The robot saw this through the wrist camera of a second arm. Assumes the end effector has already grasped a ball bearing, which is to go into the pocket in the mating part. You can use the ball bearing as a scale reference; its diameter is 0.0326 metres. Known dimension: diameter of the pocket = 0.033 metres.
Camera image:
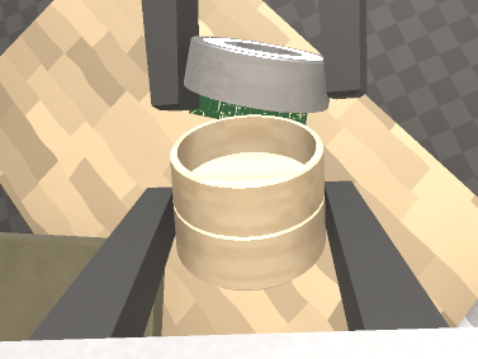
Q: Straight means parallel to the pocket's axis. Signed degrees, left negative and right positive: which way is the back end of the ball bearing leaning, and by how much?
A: +12°
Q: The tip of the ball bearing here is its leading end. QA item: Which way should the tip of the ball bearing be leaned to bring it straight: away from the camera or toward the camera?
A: The tip should be leaned 10° away from the camera.
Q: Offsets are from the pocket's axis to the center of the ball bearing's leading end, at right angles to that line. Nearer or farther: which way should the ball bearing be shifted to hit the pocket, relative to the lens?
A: Farther
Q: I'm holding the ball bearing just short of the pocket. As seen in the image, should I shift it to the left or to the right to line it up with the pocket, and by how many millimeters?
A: To the left, 2.7 mm
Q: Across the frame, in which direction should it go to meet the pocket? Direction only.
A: left
